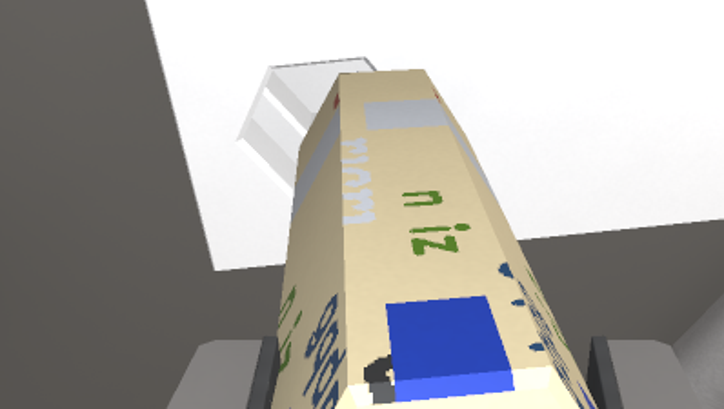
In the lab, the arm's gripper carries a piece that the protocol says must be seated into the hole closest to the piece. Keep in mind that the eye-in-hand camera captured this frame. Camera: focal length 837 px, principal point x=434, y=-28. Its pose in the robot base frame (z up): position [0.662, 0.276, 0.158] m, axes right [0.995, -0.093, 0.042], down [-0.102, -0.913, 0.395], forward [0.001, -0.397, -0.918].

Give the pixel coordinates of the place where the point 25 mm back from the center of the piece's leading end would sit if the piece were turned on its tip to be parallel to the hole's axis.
x=380, y=251
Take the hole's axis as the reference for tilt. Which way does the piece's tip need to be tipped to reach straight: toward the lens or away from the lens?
Toward the lens, by 16°.
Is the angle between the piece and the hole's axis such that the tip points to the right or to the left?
Left
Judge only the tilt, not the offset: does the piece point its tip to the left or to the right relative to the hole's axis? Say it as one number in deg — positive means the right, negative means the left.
-3
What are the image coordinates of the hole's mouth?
x=329, y=132
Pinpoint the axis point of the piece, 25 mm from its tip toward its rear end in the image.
x=395, y=204
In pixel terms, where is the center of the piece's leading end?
x=383, y=139
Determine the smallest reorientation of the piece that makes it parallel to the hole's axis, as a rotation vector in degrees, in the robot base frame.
[15, -6, 0]
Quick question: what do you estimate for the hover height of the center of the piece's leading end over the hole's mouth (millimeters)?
5 mm
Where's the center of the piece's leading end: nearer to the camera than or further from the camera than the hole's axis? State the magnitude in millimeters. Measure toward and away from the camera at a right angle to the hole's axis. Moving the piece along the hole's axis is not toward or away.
Nearer, 3 mm
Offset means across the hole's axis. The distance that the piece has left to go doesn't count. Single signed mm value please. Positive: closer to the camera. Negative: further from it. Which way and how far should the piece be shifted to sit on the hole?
-3
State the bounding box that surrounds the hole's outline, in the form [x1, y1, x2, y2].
[245, 63, 411, 197]
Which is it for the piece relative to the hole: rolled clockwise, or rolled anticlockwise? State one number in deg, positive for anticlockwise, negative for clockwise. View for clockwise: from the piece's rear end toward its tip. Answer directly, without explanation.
-5
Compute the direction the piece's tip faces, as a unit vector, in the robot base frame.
[-0.10, -0.26, -0.96]
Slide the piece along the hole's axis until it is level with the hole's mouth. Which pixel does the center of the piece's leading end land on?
x=384, y=120
